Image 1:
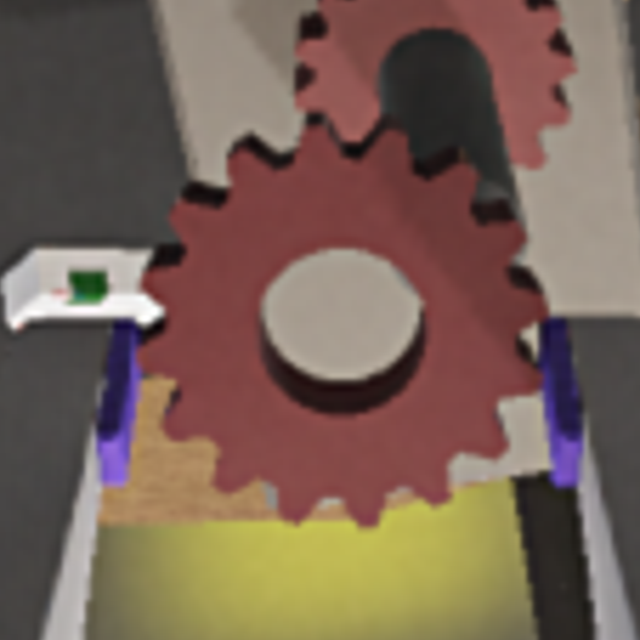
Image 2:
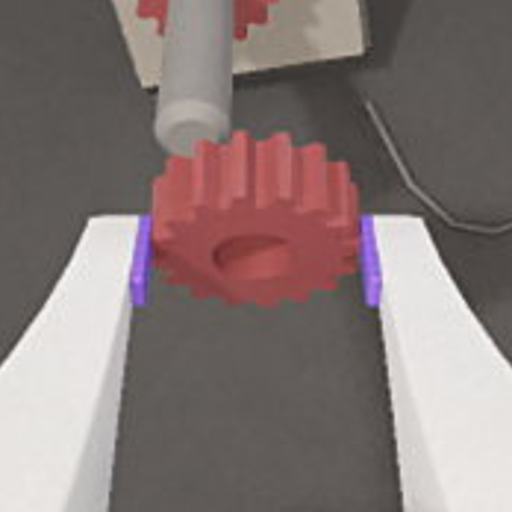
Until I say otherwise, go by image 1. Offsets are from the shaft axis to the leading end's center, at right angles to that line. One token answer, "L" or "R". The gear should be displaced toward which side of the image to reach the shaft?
R
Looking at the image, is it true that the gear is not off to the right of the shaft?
Yes
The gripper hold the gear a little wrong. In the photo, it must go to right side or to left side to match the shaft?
Right side
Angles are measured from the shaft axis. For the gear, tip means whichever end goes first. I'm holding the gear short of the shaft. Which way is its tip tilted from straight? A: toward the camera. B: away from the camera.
B
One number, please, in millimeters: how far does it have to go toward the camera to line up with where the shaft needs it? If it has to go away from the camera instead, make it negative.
-1.4 mm
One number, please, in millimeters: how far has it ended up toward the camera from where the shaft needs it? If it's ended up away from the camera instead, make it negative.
+1.4 mm
